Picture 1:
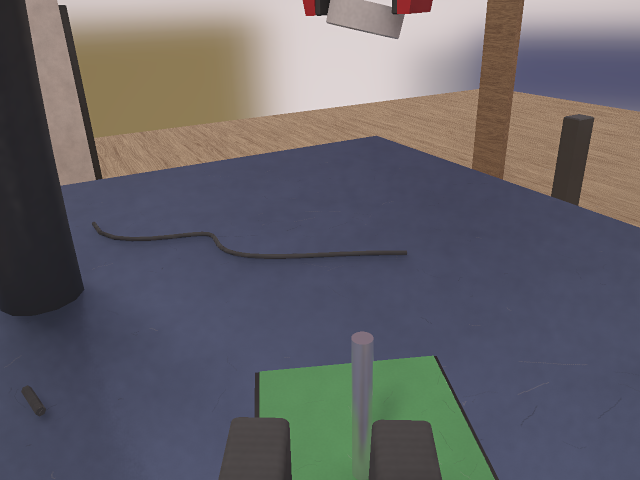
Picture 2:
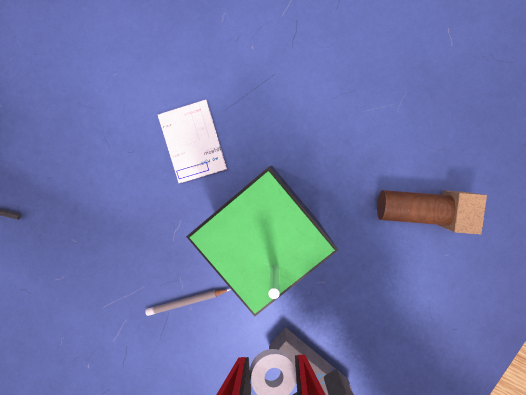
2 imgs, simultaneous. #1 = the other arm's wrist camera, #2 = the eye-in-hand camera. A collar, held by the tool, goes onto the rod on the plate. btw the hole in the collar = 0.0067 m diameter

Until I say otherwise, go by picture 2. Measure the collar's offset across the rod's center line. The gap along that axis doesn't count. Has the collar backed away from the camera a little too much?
Yes
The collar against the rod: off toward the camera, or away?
away
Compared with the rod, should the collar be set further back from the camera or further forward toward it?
Further forward
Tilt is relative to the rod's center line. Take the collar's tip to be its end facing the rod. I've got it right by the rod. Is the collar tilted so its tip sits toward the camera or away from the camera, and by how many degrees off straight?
Tip away from the camera, 9.2°
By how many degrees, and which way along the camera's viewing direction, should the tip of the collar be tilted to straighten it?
9.2° toward the camera
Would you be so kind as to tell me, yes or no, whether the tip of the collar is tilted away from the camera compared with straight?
Yes
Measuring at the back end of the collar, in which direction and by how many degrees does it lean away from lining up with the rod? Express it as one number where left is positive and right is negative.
-10.1°
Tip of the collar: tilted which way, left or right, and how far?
10.1° to the left
